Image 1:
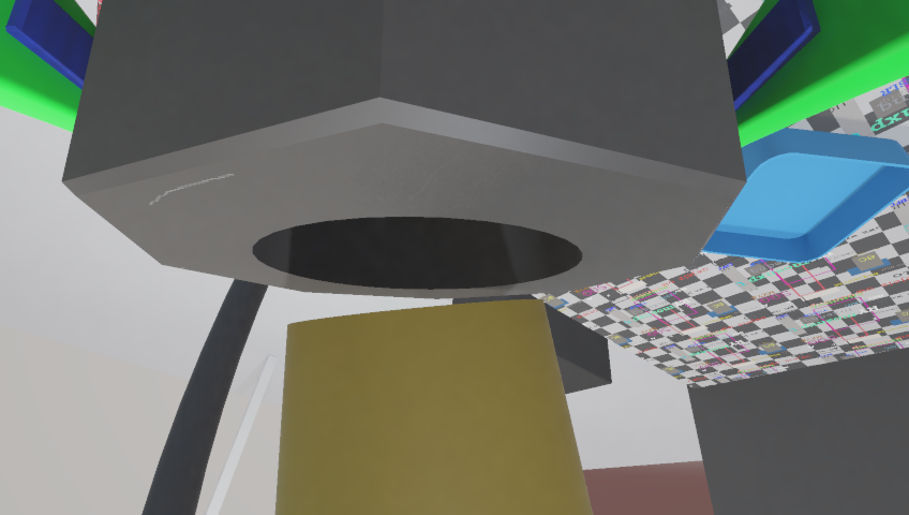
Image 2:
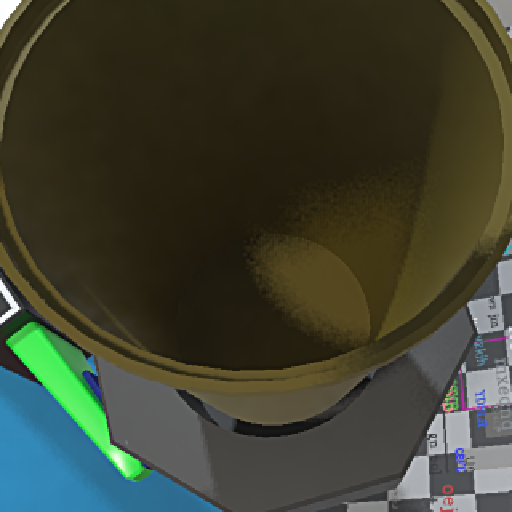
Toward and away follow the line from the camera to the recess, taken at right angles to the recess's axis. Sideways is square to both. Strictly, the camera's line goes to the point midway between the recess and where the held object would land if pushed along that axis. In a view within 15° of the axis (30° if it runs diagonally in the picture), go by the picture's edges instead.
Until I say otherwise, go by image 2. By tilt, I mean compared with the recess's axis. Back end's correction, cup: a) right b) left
b

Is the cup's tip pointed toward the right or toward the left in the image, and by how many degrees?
Toward the left, 6°

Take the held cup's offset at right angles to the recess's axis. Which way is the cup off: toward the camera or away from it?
Toward the camera, 3.7 mm.

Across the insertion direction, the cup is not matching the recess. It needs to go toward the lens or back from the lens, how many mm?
Back from the lens, 3.7 mm.
